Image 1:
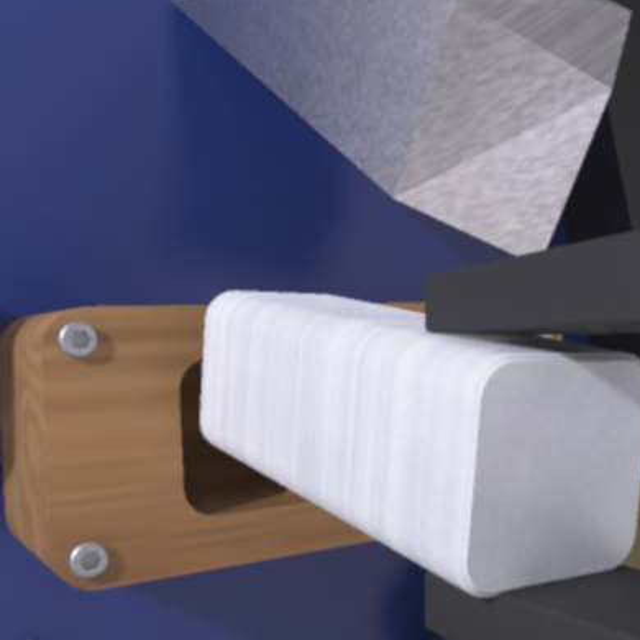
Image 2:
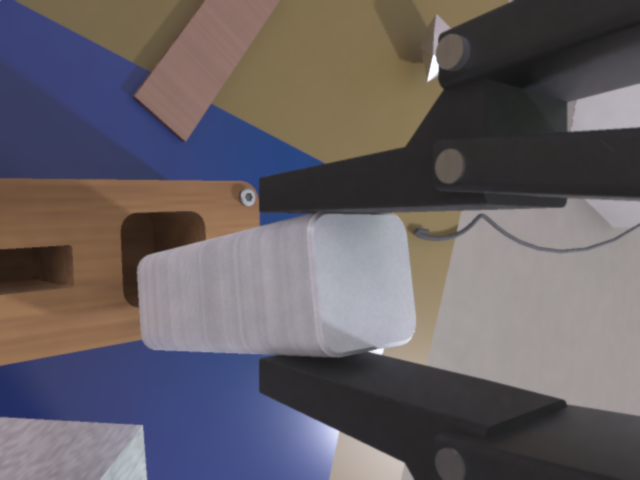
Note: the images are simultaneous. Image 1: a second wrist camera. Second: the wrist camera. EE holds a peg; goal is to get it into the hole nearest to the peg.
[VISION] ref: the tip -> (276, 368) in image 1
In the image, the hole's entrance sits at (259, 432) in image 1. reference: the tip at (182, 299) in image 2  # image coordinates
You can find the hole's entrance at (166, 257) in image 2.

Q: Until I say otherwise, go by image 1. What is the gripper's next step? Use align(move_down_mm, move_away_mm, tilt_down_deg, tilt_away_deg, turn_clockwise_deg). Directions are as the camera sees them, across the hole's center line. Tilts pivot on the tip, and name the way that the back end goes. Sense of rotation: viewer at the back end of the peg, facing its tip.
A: align(11.9, 1.8, -8, -3, -3)
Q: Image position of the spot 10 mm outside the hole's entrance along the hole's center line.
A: (280, 436)
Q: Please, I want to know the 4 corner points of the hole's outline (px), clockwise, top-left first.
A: (177, 359), (326, 352), (332, 498), (184, 520)
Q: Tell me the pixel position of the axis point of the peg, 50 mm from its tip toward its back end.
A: (429, 424)
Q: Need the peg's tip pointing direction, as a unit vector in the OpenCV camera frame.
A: [-0.61, -0.14, 0.78]
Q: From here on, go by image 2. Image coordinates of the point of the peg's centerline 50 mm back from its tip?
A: (282, 288)
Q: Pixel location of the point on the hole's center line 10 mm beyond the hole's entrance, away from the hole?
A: (182, 259)
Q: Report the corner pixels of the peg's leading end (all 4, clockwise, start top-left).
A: (138, 257), (216, 255), (222, 337), (143, 348)
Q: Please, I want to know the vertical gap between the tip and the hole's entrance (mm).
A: 9.1 mm
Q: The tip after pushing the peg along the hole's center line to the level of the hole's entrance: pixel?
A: (167, 296)
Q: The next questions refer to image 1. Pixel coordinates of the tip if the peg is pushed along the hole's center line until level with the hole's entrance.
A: (257, 368)
